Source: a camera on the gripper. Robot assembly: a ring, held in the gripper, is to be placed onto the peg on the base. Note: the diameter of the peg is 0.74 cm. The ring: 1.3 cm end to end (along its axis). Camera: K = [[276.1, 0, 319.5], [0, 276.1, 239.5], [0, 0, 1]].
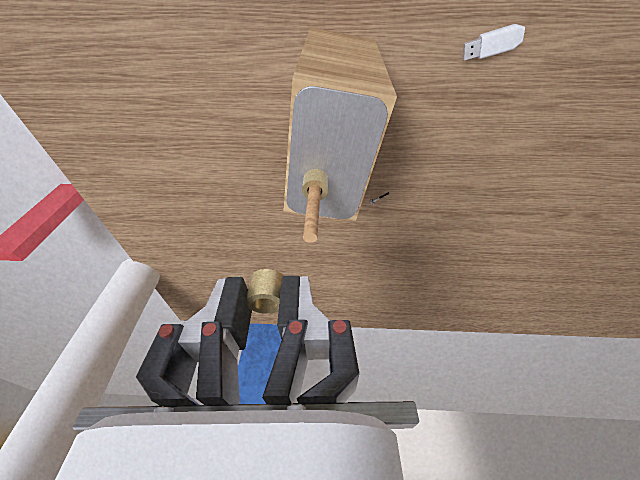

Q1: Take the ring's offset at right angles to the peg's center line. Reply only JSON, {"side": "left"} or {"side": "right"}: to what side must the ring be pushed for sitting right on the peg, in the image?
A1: {"side": "right"}
